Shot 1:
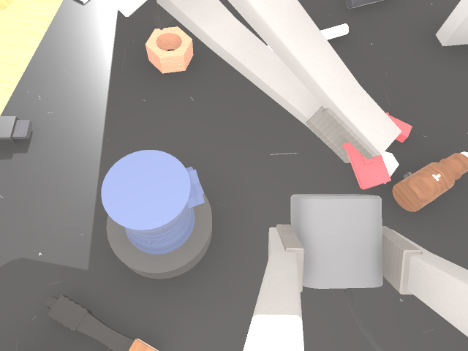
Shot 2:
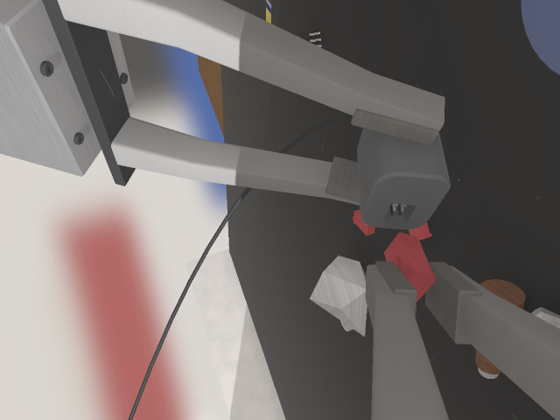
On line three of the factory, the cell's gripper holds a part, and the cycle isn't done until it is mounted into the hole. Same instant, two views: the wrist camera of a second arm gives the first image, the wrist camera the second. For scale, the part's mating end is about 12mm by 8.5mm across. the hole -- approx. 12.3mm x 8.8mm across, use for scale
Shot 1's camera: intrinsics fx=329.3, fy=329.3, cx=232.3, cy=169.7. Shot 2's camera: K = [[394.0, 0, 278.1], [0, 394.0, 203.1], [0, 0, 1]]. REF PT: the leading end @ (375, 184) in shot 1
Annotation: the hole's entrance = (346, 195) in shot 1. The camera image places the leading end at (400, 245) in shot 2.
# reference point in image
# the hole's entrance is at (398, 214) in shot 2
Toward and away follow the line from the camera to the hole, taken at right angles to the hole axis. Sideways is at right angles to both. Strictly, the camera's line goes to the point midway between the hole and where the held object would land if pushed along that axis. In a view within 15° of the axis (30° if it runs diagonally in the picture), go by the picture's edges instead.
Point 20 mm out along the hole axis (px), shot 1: (346, 147)
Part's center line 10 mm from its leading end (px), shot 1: (367, 163)
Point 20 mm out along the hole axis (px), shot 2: (405, 264)
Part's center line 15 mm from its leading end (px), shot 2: (410, 274)
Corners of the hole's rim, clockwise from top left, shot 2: (391, 203), (416, 205), (405, 223), (382, 221)
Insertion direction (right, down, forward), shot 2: [0.07, -0.83, 0.56]
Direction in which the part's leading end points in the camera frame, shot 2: [0.02, -0.59, 0.81]
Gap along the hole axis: 4.3 mm
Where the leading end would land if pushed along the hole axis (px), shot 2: (399, 235)
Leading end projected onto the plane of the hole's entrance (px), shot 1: (375, 194)

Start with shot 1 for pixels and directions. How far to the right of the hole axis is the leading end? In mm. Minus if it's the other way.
11.5

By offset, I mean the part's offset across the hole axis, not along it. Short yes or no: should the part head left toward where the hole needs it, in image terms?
Yes

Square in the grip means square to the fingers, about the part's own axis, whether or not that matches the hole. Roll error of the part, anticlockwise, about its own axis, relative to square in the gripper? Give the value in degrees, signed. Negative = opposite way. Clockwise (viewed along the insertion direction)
-22

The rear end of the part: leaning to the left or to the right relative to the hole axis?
Left

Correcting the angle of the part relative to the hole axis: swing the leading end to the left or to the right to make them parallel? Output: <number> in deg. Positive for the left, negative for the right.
19

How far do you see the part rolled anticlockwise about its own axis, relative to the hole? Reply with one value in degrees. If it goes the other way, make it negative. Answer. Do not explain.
-18

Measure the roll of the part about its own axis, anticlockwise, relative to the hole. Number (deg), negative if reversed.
-18

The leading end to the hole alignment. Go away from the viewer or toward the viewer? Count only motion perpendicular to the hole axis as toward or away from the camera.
Toward
